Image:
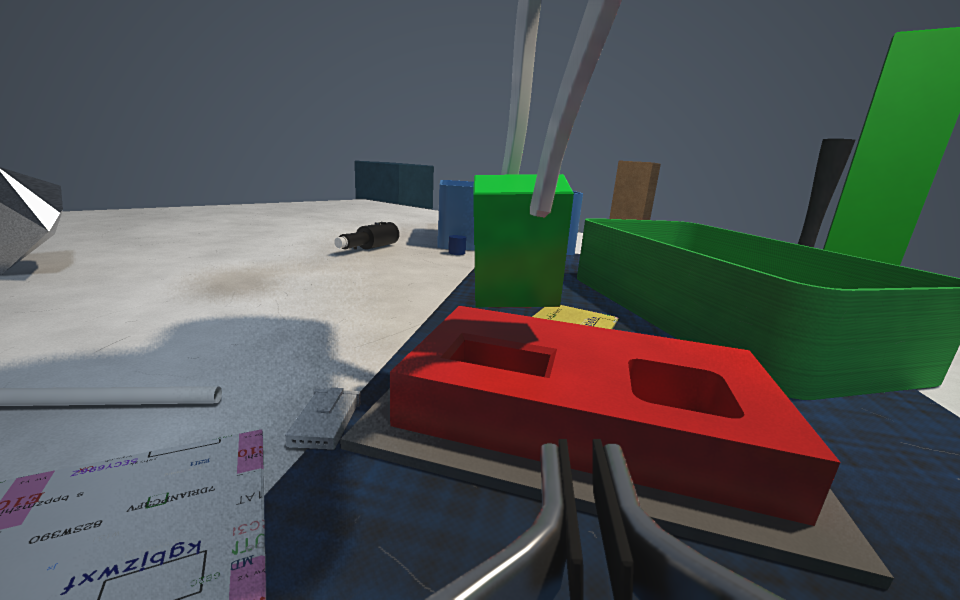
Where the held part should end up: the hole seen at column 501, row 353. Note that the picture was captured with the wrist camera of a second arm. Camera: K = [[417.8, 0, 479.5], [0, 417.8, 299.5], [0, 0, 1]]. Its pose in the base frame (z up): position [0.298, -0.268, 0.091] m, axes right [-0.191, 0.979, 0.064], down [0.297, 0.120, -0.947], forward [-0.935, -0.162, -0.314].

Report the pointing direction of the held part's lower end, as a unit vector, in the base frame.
[-0.28, 0.02, -0.96]
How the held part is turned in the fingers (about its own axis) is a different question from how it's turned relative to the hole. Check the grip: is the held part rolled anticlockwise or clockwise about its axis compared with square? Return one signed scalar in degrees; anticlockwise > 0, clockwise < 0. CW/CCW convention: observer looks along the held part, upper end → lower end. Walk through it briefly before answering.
Across its lower end, its midline runs from (476, 294) to (554, 294)
Square in the fingers, that would run from (479, 302) to (550, 286)
So it's rolled about 20° clockwise
So: -20
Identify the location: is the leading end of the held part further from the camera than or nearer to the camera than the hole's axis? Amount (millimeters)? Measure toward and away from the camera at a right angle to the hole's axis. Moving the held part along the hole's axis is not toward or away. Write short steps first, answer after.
Lower end at (515, 294), hole at (501, 353)
Gap along the axis ≈ 15.4 mm
Pushed straight in, it lands at (512, 329)
Its miss has a component of 24.9 px further from the camera
Scale that way ≈ 1.01 px/mm
Offset = 24.9 / 1.01 = 24.7 mm
So: Further, 24.7 mm
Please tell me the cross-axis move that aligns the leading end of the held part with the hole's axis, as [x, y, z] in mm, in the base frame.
[24.8, -1.2, 0.0]
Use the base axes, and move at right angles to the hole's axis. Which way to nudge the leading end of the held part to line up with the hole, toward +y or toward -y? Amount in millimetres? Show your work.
Move to the right ≈ -3.6 mm, along [-0.09, 1.00, 0.00]
Move further from the camera ≈ -24.6 mm, along [-1.00, -0.09, 0.00]
y: -3.6 × 1.0 + -24.6 × -0.09 = -1.4 mm
So: -y, 1.4 mm
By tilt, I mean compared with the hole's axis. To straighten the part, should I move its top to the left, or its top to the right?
Top to the right
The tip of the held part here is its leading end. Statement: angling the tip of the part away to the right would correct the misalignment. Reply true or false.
false
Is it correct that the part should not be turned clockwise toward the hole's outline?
No
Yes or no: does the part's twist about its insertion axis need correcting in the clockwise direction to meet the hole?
Yes
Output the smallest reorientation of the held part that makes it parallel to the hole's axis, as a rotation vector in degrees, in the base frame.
[-1, -16, 0]
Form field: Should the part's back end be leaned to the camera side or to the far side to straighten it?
The back end should be leaned 16° to the far side.
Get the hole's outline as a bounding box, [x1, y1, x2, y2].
[447, 335, 551, 374]
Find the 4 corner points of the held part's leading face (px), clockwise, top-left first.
(476, 283), (551, 282), (558, 307), (476, 307)
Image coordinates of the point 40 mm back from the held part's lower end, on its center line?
(520, 200)
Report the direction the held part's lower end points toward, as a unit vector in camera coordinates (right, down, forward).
[0.01, 0.83, 0.56]
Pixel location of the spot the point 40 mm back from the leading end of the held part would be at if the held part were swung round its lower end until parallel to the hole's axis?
(525, 194)
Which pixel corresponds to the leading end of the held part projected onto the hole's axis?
(504, 313)
